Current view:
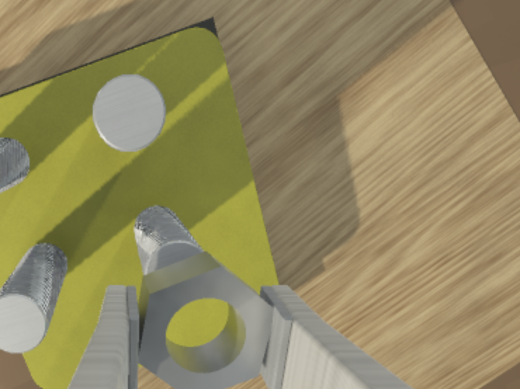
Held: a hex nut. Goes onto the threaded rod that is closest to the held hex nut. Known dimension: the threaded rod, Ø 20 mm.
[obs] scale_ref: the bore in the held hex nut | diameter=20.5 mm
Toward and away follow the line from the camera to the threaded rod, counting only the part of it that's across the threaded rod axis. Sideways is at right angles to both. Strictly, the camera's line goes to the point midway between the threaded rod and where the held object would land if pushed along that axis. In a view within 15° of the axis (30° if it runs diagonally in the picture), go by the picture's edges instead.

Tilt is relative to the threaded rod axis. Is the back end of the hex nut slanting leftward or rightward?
It slants rightward.
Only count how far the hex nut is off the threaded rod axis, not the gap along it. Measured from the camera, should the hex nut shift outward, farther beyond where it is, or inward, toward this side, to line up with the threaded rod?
Inward
